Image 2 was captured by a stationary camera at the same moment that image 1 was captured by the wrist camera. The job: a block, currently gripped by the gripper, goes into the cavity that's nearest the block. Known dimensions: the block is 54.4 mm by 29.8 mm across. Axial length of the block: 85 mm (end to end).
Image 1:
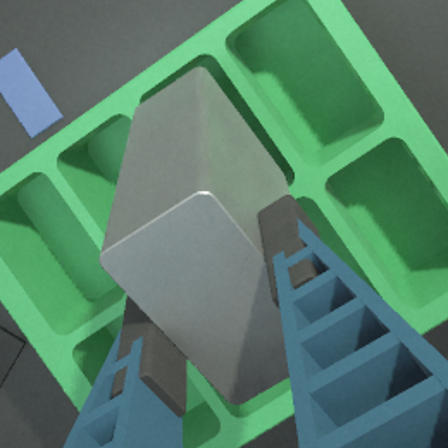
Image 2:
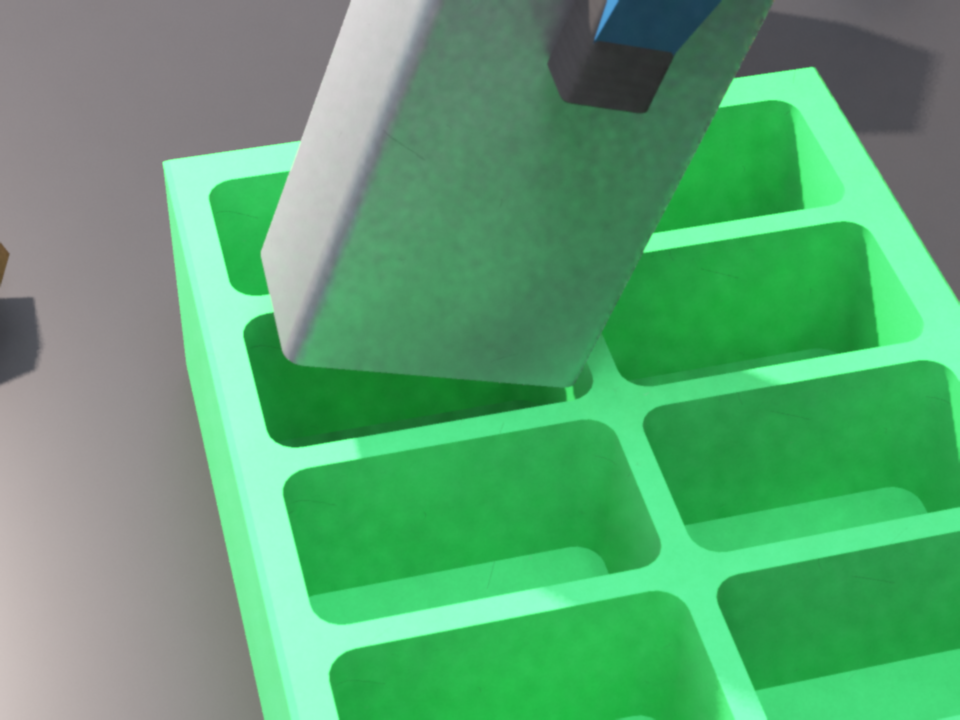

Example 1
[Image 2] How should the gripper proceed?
Swing the block's rear end 18 degrees left and 3 degrees closer to the camera, pivoting on its tip. Then push it straight in.
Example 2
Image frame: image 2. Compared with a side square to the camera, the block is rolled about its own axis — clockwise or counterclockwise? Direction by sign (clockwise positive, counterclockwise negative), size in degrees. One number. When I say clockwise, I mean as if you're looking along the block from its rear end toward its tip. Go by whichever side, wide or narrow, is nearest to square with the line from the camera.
-28
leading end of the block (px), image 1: (211, 146)
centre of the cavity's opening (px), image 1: (216, 140)
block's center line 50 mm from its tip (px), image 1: (216, 222)
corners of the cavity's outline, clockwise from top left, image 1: (133, 101), (208, 47), (300, 180), (224, 231)
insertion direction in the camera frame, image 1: [0.08, -0.08, 0.99]
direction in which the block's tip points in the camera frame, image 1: [-0.08, -0.35, 0.93]
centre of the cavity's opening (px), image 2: (416, 356)
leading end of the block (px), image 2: (418, 317)
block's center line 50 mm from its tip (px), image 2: (516, 95)
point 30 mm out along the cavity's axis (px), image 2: (416, 230)
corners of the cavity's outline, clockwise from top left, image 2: (238, 317), (547, 267), (600, 395), (271, 452)
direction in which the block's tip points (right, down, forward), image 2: [-0.33, 0.70, 0.63]
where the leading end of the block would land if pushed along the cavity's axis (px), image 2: (418, 357)
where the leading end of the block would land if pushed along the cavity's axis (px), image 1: (215, 141)
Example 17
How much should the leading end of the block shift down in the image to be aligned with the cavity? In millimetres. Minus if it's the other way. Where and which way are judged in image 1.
-0.6
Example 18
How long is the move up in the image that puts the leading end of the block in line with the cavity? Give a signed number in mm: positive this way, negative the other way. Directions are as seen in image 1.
0.6
